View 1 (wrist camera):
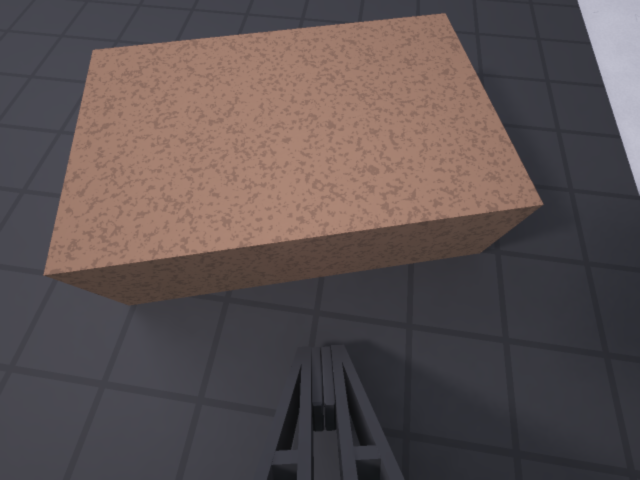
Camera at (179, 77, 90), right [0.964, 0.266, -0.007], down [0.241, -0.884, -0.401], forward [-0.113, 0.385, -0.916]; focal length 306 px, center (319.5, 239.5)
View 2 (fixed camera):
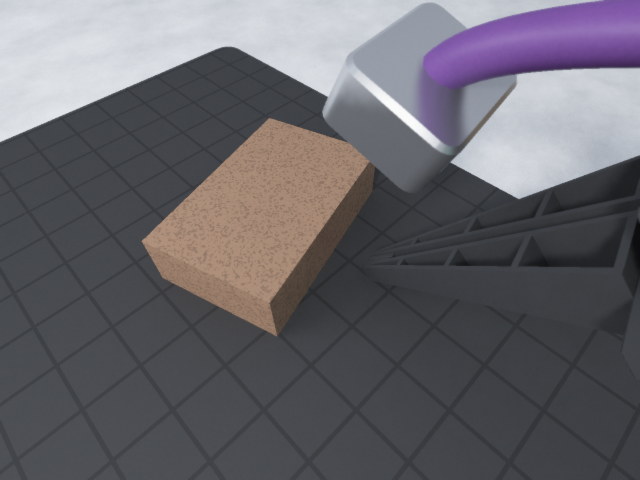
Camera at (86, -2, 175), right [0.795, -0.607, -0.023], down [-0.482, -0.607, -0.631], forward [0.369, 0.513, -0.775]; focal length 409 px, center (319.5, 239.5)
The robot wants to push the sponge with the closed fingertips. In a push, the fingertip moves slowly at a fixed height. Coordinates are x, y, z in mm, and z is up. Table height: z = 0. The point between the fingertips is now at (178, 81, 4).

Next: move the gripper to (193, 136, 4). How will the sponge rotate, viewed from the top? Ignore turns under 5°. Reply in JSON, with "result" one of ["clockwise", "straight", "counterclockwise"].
{"result": "counterclockwise"}

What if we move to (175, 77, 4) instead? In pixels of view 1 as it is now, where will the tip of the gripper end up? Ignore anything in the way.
(310, 371)

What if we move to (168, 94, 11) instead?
(299, 294)

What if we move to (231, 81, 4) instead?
(531, 421)
